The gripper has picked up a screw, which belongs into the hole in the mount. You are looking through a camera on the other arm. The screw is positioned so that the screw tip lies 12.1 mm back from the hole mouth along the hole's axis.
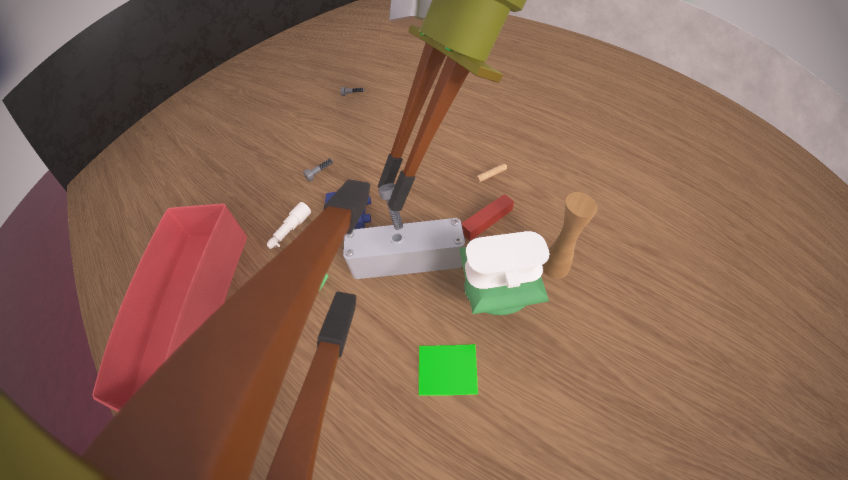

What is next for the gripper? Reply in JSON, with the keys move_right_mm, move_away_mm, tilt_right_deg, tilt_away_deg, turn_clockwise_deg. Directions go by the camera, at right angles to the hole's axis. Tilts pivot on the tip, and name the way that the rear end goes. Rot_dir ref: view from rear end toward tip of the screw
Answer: {"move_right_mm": -3.5, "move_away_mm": -0.6, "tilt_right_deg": 4, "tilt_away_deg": -19, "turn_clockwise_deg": 0}
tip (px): (399, 227)
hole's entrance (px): (396, 237)
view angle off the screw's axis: 59.1°
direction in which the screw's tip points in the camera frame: [0.20, 0.80, 0.56]
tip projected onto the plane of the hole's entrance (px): (400, 236)
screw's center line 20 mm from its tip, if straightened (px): (395, 211)
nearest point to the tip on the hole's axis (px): (395, 228)
